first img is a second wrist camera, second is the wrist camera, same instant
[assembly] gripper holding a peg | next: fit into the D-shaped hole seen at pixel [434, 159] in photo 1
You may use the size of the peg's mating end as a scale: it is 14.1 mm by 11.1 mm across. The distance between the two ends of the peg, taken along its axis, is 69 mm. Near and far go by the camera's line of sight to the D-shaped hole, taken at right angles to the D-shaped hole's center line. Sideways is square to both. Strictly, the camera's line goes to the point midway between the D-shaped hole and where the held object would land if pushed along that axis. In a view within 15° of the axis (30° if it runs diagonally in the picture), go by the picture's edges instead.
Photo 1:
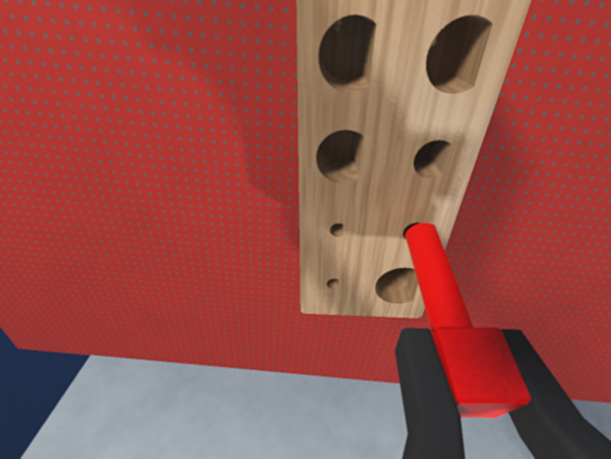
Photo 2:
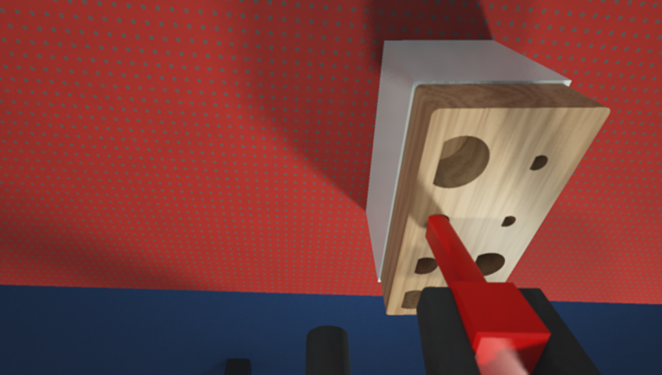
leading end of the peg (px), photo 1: (421, 232)
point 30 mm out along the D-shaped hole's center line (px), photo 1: (463, 199)
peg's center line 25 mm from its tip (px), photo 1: (437, 281)
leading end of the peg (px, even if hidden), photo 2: (434, 226)
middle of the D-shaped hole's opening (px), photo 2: (424, 266)
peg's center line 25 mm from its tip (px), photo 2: (452, 259)
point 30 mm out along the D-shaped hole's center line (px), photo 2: (441, 317)
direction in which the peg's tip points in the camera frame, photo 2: [0.02, -0.44, 0.90]
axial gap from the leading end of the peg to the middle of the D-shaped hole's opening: 2 mm
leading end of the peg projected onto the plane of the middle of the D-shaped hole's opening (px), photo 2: (433, 223)
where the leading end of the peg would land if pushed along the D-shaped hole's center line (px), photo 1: (420, 230)
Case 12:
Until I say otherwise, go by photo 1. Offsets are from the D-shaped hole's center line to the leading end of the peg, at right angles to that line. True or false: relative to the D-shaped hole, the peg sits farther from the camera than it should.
True
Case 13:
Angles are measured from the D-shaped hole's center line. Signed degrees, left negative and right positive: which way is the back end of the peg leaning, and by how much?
-5°
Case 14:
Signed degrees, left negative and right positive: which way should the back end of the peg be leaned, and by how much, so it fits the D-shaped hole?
+5°
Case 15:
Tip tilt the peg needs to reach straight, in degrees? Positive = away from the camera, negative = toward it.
+11°
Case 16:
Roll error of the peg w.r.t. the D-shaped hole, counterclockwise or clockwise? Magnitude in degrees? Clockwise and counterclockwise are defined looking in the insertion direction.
0°
